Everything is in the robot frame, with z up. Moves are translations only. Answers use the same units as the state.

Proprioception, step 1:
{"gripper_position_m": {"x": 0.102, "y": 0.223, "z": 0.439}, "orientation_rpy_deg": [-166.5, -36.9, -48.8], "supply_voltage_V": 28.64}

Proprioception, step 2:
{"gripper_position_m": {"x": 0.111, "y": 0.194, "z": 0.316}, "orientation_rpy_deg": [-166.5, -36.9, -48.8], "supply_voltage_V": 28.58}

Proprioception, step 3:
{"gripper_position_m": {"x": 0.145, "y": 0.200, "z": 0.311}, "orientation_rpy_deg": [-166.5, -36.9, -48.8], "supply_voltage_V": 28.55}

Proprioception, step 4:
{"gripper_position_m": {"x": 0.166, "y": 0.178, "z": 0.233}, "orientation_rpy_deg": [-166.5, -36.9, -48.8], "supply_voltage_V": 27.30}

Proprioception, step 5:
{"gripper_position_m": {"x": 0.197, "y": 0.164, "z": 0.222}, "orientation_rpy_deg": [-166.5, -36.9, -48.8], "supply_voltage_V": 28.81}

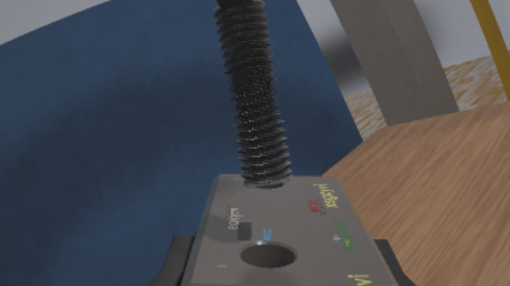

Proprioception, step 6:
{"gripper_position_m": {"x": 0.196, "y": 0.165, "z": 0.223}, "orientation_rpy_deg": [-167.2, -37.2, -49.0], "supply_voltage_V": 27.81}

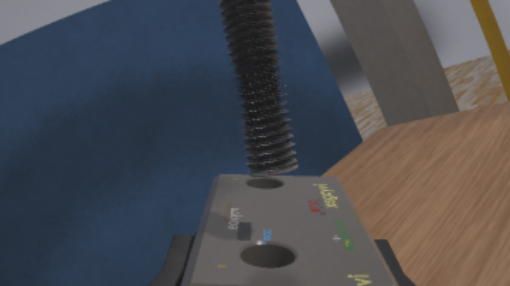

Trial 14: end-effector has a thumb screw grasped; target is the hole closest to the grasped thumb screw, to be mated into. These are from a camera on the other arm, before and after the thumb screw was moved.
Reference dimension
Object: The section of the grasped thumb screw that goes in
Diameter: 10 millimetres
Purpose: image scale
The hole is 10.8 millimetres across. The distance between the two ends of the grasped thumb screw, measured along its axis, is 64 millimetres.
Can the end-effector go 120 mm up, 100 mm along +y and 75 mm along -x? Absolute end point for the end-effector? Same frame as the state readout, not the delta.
{"x": 0.121, "y": 0.265, "z": 0.343}

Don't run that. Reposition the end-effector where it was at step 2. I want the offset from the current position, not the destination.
{"x": -0.085, "y": 0.029, "z": 0.093}
